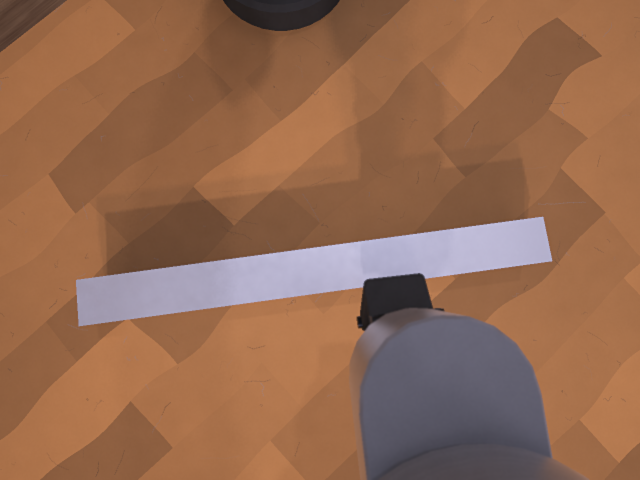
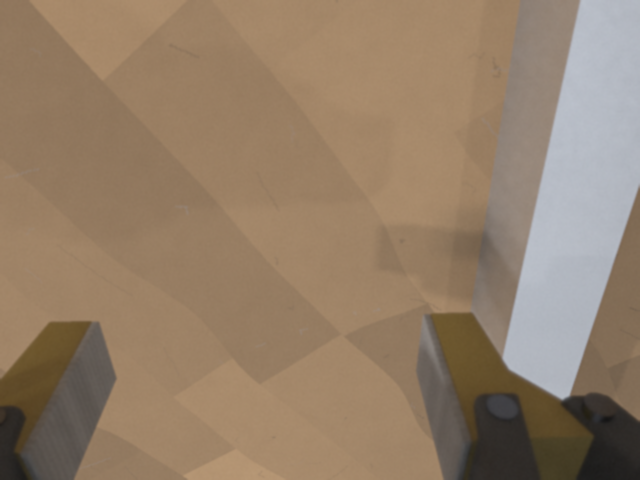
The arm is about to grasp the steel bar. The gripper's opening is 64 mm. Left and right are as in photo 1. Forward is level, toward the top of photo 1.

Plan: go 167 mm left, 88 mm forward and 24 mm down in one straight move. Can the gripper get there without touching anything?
Yes.
